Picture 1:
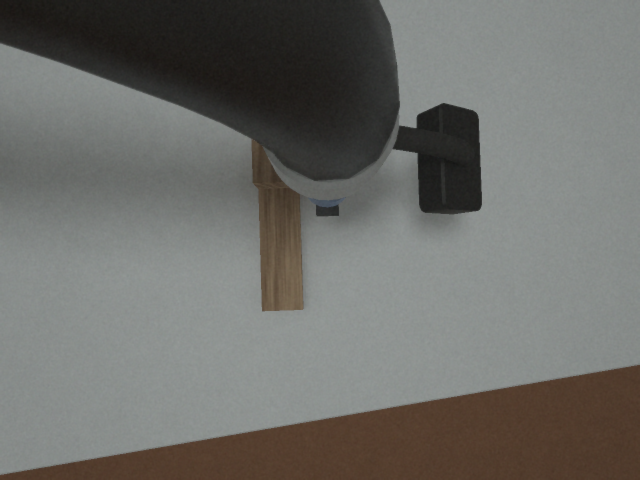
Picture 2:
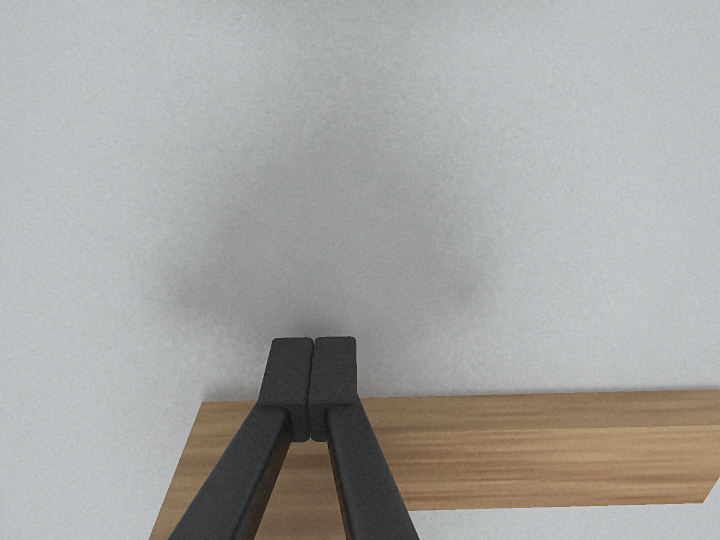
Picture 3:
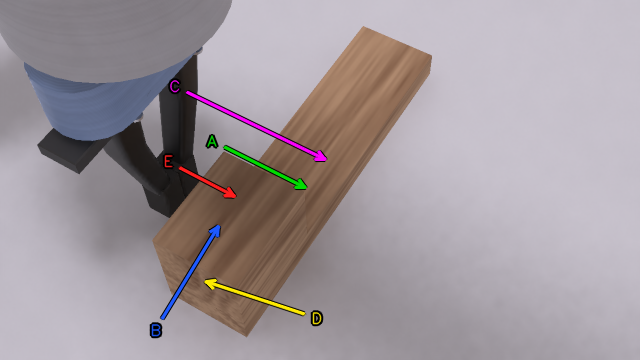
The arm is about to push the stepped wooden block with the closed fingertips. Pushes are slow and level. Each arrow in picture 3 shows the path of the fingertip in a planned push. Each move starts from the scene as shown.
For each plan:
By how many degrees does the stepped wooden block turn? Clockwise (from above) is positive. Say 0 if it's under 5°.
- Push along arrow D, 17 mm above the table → 18
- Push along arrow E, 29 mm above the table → -8
